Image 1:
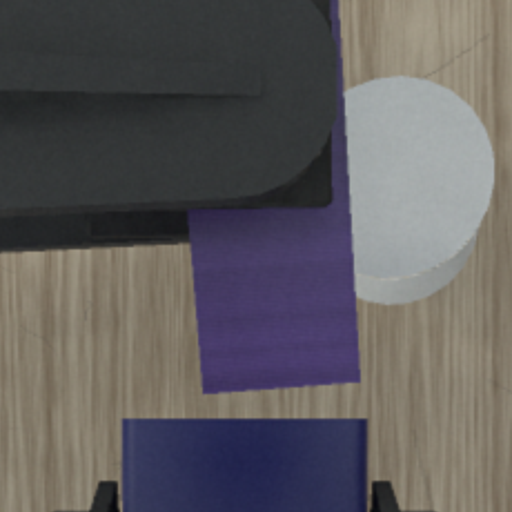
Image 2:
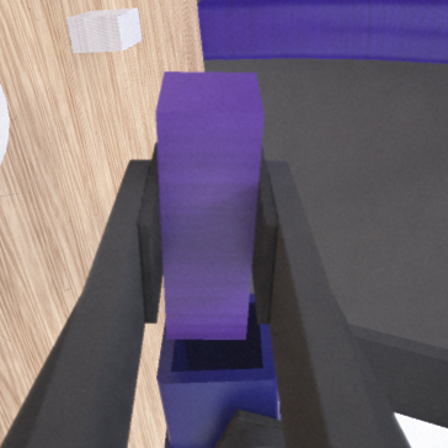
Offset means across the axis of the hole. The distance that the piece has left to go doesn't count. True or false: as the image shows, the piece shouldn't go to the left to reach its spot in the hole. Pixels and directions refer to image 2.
True
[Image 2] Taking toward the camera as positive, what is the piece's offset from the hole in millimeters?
-4.3 mm
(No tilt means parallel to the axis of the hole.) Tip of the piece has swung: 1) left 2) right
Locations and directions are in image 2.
1
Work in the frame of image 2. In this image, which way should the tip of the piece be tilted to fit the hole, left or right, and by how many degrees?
Right, 6 degrees
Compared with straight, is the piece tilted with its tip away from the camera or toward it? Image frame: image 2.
It's tilted with its tip away from the camera.
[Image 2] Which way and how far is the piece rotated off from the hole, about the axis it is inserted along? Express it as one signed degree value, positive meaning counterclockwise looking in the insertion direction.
+2°
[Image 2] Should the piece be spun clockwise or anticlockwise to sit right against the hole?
clockwise
